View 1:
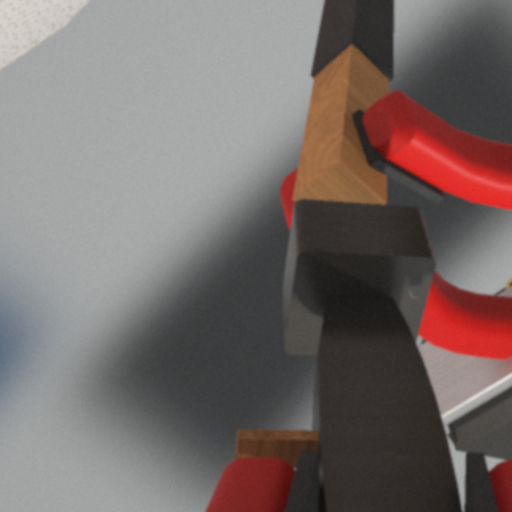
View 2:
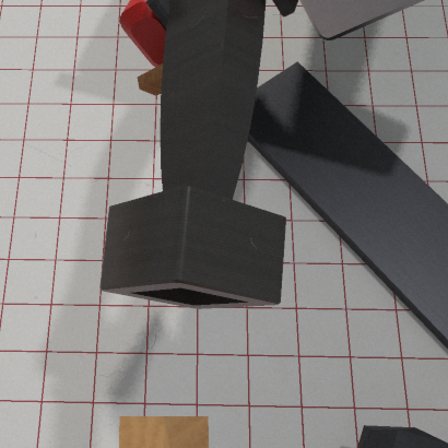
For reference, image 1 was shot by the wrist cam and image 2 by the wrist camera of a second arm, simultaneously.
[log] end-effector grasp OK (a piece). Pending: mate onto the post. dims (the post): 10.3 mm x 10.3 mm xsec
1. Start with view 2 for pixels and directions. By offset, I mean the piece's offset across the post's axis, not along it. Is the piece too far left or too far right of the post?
right
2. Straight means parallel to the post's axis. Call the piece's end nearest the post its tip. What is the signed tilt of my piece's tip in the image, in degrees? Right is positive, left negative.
-6°
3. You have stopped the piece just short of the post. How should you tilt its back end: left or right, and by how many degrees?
Left, 6°
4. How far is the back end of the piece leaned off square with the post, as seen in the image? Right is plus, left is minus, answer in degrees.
6°
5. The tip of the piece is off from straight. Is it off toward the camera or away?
away
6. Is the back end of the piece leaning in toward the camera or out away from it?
toward
